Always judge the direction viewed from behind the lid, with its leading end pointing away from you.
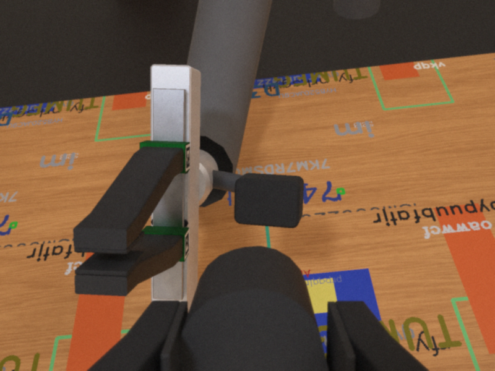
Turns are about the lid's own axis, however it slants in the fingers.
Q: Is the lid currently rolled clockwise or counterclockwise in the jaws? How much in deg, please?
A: 14° counterclockwise

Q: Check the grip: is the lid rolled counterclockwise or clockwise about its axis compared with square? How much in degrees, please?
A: 14° counterclockwise

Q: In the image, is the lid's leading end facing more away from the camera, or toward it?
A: away
